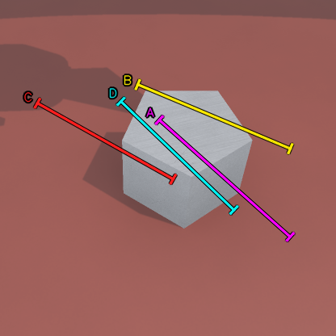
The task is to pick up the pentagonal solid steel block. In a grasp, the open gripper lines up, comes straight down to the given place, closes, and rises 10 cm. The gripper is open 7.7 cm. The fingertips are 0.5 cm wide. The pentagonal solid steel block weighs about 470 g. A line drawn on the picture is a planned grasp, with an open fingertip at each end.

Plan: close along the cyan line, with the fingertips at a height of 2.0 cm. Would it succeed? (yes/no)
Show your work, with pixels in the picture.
Open fingertips: (120, 101) and (233, 210)
Way in: clear.
The fingers overlap it by 1.4 cm from their tips.
Width at the pads: 4.7 cm
Once gripped, the pads press on it about 20° from head-on.
Weight: about 470 g
Center of mass: (182, 153), 0.5 cm horizontally from the middle of where it's gripped
The pads can hold that.
Answer: yes
